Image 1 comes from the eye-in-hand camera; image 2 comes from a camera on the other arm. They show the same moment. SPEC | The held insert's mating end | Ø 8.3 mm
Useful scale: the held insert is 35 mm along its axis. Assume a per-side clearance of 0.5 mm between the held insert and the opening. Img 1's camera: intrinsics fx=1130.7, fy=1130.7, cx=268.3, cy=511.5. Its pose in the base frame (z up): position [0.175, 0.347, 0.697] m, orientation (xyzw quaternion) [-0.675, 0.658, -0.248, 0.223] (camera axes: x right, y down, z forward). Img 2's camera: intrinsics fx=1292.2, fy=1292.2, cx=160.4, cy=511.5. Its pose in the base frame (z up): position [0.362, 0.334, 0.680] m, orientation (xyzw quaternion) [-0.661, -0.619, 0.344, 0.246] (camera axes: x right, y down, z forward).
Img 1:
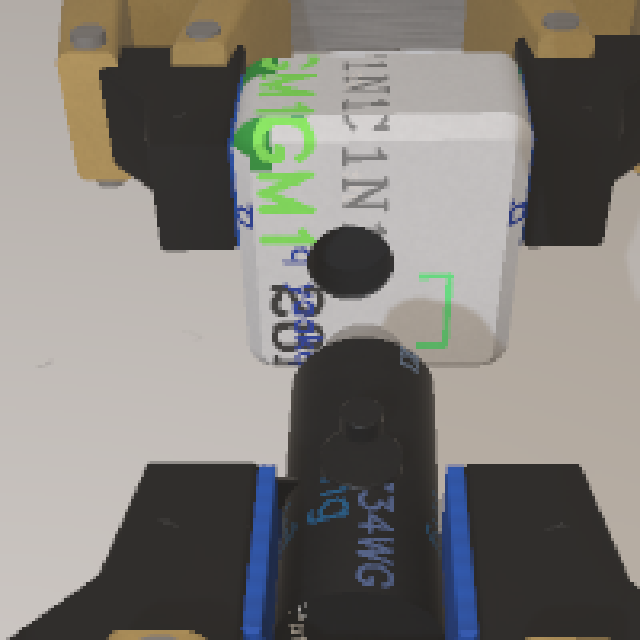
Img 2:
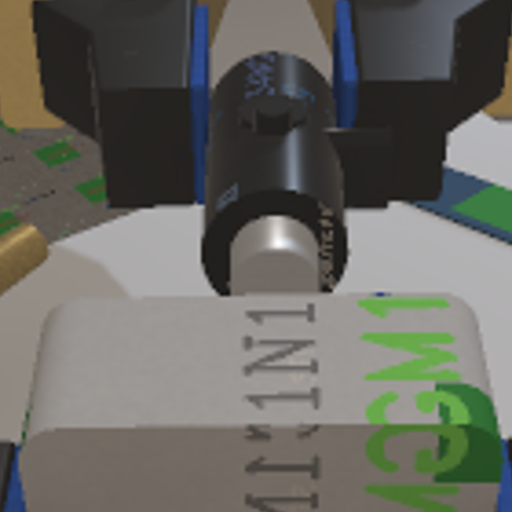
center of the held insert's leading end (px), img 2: (275, 287)
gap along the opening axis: 19.5 mm
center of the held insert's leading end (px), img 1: (363, 354)
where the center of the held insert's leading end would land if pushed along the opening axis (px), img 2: (278, 430)
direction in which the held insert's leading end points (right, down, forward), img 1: [0.06, -0.75, 0.65]
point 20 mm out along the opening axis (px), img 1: (347, 375)
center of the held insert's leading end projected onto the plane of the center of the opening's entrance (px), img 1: (364, 246)
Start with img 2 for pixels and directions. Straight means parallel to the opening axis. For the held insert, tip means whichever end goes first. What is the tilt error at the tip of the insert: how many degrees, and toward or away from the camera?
3° toward the camera
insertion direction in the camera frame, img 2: [-0.05, 0.71, -0.70]
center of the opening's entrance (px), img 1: (350, 263)
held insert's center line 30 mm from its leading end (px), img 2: (272, 134)
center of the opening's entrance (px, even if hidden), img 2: (297, 451)
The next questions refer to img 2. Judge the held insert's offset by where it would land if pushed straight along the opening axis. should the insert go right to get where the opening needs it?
yes
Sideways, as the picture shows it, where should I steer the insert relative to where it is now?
Further right
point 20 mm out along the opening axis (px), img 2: (291, 304)
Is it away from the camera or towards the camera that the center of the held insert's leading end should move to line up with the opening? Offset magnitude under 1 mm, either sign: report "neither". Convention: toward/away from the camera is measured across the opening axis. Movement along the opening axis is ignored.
away
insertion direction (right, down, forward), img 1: [0.06, -0.72, 0.69]
